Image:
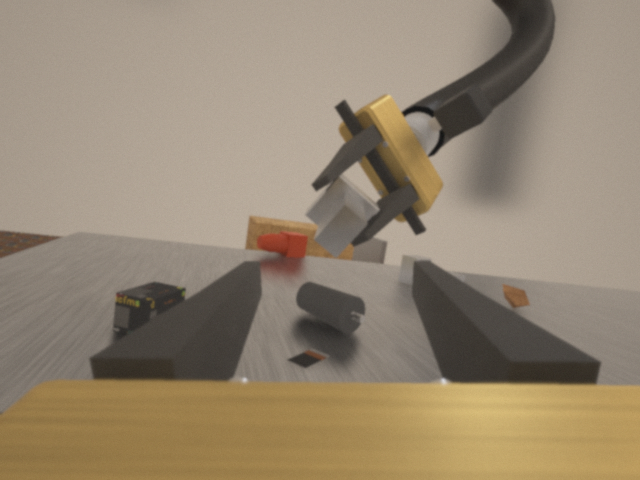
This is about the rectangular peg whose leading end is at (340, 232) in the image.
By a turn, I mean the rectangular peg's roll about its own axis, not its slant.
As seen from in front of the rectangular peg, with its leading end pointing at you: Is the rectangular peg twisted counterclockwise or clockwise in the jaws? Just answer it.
Counterclockwise
